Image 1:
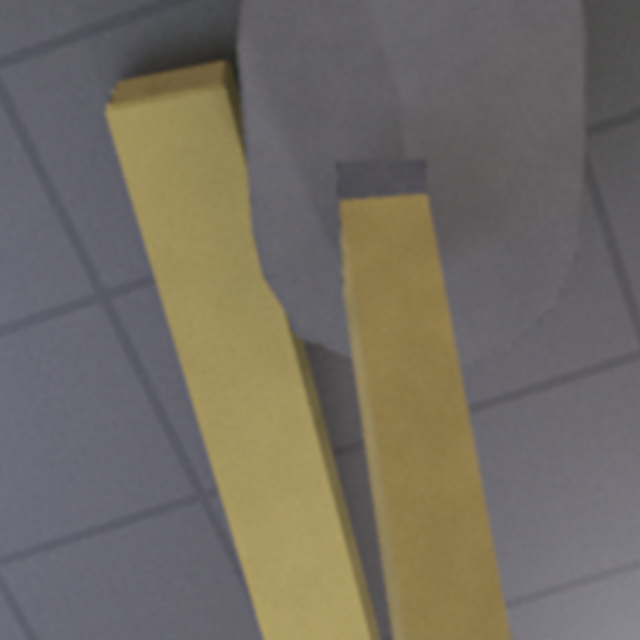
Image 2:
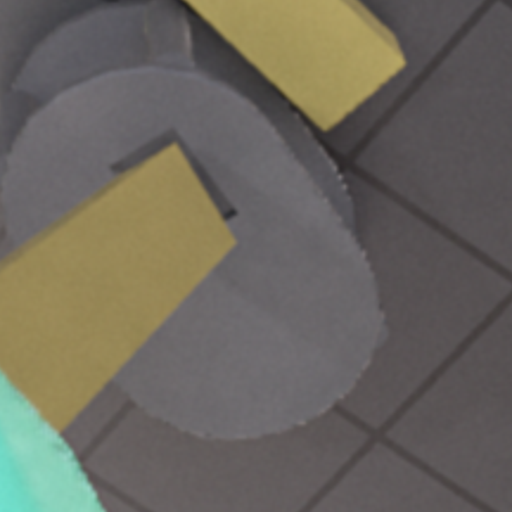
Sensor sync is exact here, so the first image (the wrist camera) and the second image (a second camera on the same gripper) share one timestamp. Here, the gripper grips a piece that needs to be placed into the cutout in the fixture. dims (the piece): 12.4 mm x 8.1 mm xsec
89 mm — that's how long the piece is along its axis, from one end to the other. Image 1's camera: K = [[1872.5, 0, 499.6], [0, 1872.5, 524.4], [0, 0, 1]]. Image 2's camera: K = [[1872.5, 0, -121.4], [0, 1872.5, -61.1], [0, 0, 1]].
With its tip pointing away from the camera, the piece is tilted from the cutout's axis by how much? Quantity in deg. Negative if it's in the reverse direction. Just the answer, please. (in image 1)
-21
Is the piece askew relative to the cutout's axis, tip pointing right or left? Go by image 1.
Left
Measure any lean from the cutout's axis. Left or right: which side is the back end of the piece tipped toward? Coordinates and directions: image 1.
Right
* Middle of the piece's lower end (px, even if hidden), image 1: (383, 242)
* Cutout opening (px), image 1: (383, 223)
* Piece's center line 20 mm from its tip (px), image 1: (409, 399)
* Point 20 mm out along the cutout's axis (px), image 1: (384, 311)
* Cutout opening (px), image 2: (173, 190)
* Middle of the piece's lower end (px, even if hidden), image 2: (175, 208)
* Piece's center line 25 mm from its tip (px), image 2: (114, 262)
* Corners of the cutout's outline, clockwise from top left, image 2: (108, 166), (173, 126), (238, 213), (174, 252)
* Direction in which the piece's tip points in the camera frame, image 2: [0.39, -0.08, 0.92]
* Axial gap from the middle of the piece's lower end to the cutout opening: 4.6 mm
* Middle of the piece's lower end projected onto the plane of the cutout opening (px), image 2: (173, 189)
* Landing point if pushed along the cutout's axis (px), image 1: (383, 223)
